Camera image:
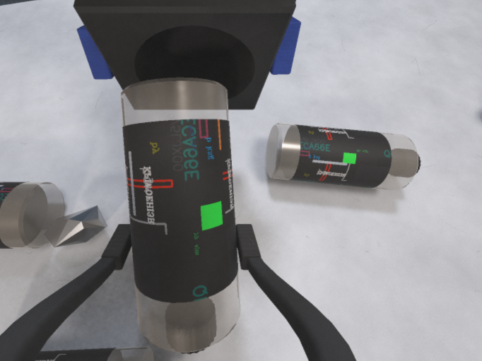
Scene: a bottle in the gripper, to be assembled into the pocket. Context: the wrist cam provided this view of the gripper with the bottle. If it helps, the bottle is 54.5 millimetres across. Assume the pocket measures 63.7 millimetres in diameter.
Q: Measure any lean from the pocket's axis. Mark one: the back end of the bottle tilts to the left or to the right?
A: right

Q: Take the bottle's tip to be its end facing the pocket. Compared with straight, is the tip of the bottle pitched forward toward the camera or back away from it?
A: The tip is pitched forward toward the camera.

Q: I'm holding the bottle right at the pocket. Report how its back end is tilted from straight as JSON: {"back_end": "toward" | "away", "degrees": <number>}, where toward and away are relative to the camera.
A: {"back_end": "away", "degrees": 21}

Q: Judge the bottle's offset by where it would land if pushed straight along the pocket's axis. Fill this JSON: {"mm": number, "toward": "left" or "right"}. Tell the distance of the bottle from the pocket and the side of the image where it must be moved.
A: {"mm": 10.5, "toward": "right"}

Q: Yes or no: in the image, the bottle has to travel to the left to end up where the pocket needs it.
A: No

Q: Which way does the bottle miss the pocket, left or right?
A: left
